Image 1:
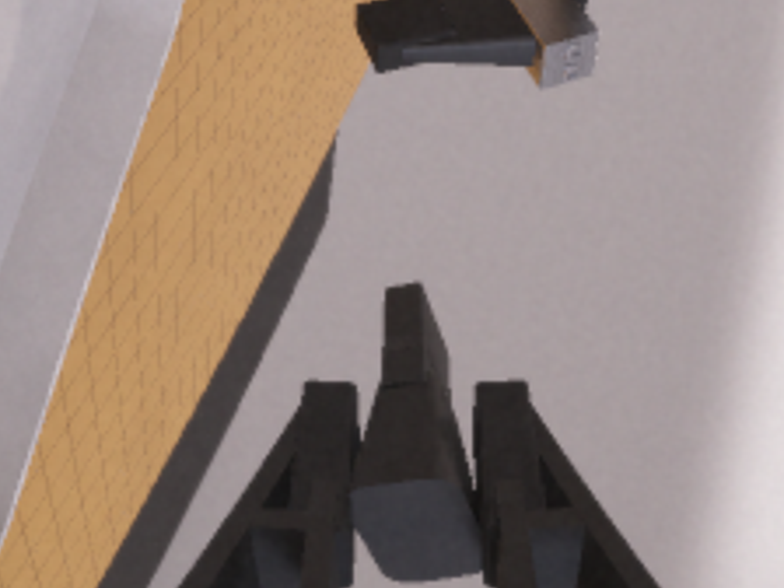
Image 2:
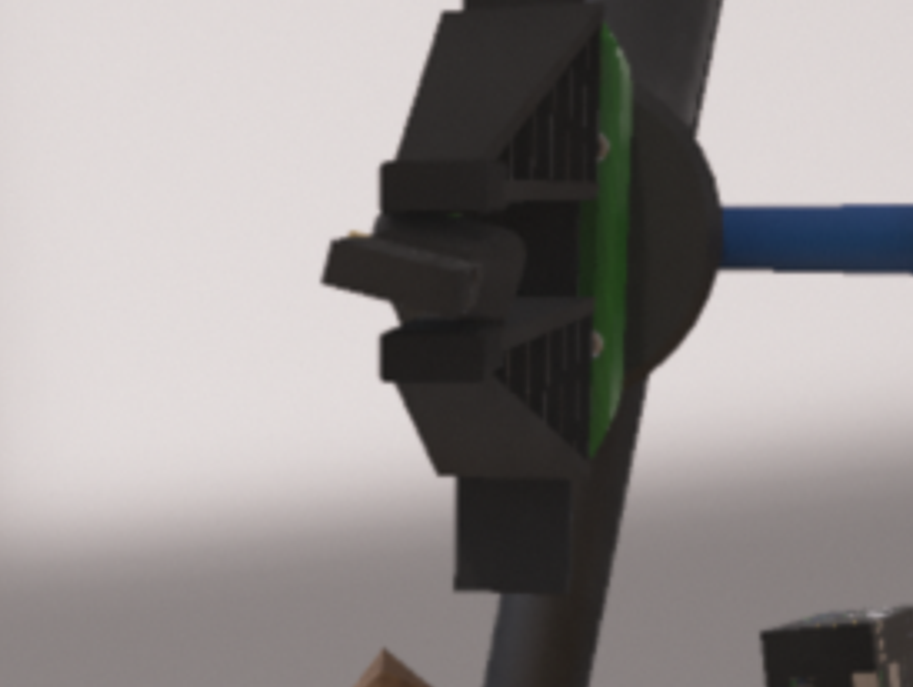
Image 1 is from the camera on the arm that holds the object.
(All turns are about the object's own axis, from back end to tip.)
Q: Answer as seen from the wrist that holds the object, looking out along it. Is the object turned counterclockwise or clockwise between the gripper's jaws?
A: Counterclockwise

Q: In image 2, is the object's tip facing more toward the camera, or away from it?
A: Toward
